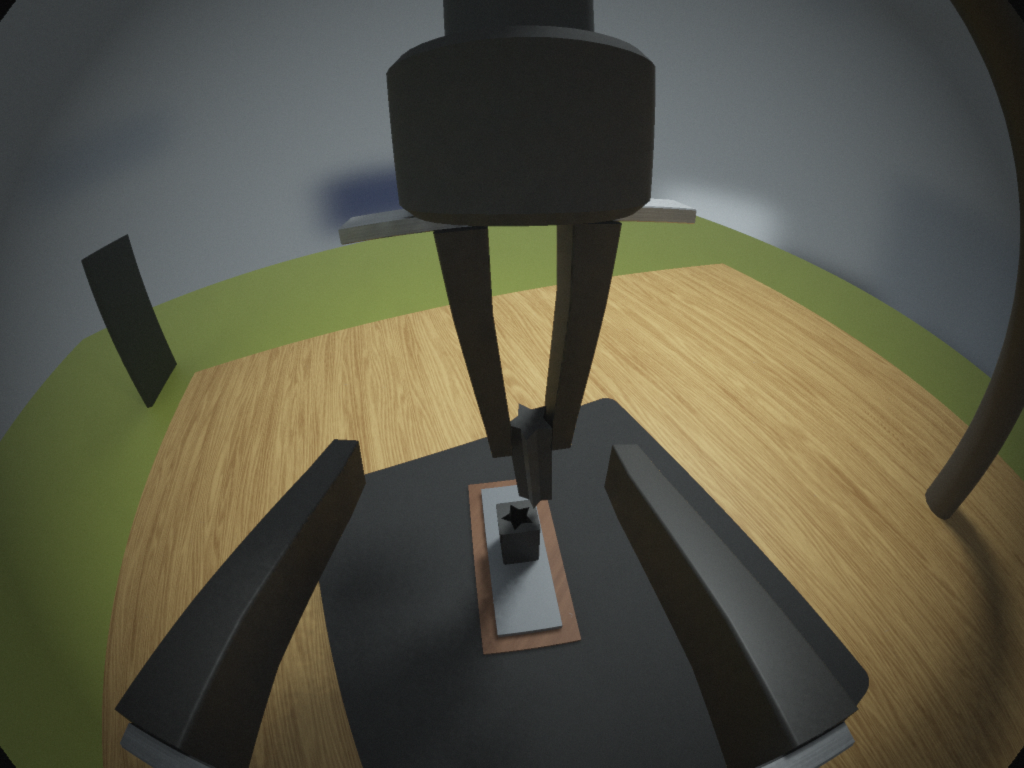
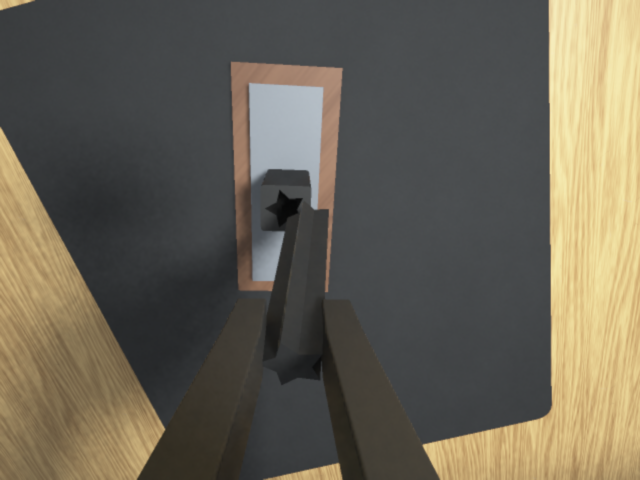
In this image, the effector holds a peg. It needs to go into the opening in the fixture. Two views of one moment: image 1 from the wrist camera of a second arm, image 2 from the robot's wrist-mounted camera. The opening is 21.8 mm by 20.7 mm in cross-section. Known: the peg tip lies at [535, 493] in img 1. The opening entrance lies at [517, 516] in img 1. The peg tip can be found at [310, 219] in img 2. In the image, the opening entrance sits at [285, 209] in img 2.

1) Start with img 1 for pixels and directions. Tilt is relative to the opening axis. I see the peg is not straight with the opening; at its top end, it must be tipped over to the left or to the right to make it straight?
It must be tipped to the right.
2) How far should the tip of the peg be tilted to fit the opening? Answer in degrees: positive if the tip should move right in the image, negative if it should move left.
-3°
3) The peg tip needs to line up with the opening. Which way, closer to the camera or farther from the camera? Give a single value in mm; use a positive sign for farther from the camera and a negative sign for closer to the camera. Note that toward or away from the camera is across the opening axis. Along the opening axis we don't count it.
-4
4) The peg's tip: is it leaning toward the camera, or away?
away
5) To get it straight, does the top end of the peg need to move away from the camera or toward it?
Away
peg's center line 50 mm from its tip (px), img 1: [532, 456]
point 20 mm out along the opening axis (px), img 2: [284, 221]
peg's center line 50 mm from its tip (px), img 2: [301, 288]
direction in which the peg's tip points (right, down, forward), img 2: [0.04, -0.58, 0.82]
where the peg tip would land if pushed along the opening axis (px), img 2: [309, 206]
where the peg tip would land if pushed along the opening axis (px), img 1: [535, 512]
